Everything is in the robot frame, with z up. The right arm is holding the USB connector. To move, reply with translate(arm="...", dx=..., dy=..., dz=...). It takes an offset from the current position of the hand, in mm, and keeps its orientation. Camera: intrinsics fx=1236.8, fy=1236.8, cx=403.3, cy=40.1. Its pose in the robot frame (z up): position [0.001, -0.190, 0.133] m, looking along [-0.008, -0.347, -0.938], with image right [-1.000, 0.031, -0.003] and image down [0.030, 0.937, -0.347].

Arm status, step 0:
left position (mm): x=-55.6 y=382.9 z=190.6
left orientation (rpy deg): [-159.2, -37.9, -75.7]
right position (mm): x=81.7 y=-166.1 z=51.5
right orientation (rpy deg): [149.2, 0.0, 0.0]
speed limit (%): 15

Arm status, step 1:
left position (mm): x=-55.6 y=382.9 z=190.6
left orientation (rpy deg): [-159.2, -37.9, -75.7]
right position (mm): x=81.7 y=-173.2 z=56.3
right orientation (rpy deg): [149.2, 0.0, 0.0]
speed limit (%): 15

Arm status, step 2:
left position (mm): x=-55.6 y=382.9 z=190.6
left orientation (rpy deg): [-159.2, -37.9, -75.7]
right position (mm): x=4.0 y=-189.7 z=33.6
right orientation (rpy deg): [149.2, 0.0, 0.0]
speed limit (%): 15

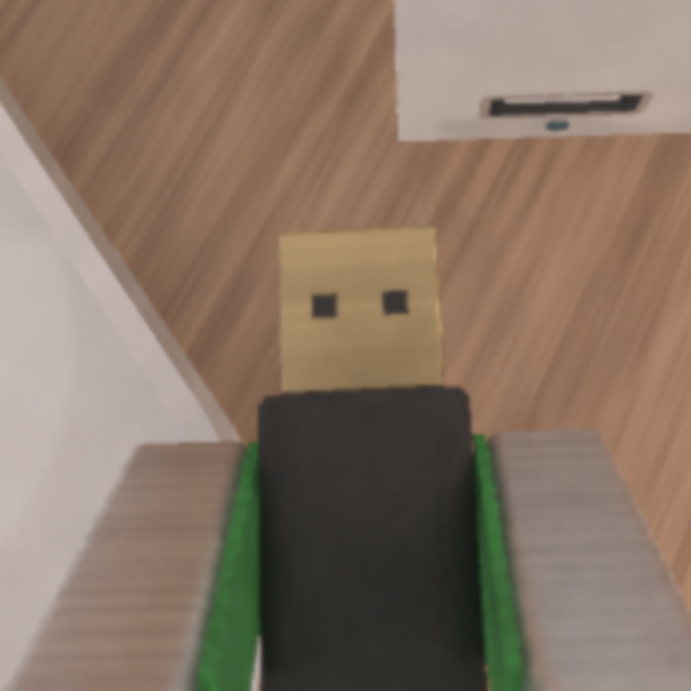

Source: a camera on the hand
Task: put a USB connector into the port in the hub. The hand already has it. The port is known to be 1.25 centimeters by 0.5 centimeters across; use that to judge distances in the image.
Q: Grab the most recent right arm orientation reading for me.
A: [149.2, 0.0, 0.0]
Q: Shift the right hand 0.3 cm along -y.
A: translate(arm="right", dx=0.0, dy=-3.0, dz=0.0)
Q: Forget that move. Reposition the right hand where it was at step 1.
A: translate(arm="right", dx=77.7, dy=16.5, dz=22.7)
